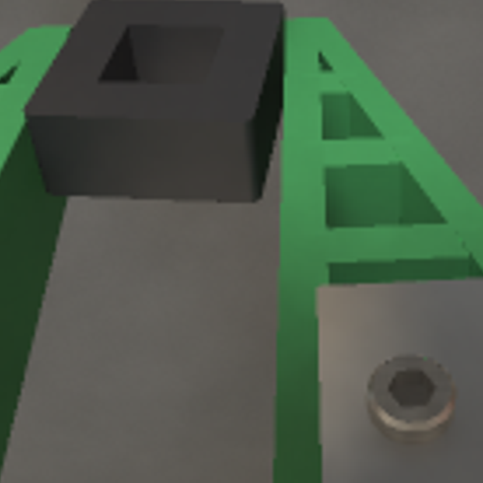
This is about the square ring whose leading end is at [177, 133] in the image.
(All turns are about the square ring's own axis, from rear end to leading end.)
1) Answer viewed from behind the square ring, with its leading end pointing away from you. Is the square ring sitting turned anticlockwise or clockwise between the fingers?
clockwise
